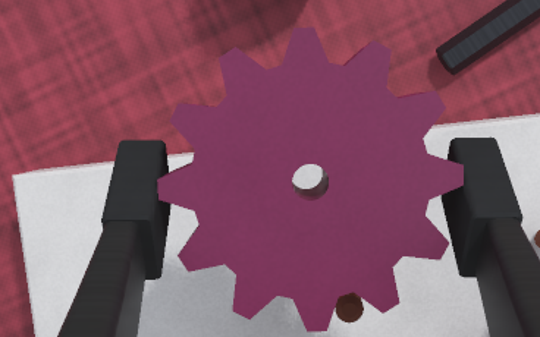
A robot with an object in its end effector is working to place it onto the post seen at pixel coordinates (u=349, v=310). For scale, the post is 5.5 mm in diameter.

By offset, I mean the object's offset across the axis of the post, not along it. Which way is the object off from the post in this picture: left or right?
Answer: left
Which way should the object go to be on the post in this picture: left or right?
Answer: right
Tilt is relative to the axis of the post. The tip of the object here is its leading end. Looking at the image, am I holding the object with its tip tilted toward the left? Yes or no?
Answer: Yes
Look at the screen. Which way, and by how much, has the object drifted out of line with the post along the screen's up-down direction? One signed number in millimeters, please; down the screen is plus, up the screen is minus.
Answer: -27.0 mm
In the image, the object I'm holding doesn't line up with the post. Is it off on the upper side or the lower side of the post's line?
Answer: upper
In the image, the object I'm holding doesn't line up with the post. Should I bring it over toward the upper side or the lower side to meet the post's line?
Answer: lower
